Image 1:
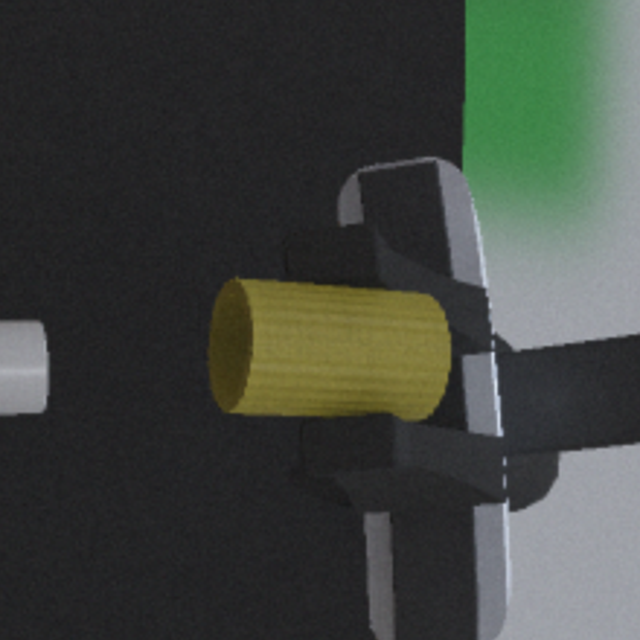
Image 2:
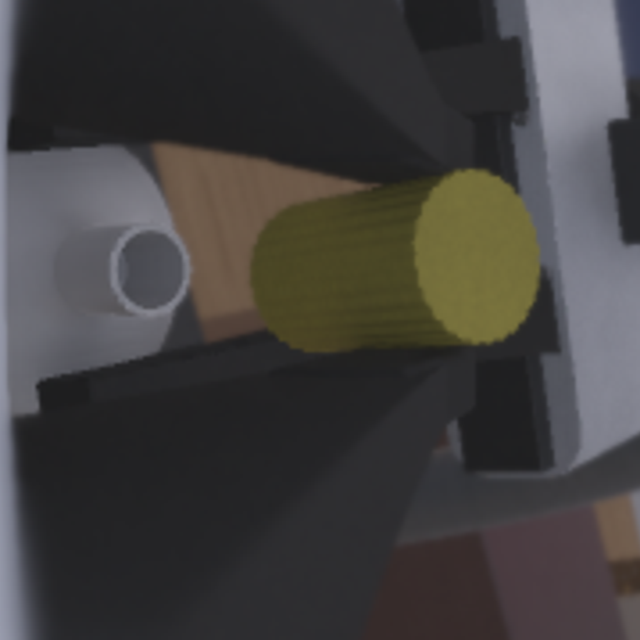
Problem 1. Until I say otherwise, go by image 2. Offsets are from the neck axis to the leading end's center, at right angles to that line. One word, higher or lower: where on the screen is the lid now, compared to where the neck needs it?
lower
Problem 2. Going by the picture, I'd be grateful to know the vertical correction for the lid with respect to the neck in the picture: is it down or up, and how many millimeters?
Up, 0.9 mm
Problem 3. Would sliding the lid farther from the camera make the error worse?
Yes
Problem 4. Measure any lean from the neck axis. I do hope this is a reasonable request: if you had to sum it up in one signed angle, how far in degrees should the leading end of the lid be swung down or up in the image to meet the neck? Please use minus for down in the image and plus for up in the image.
+4°
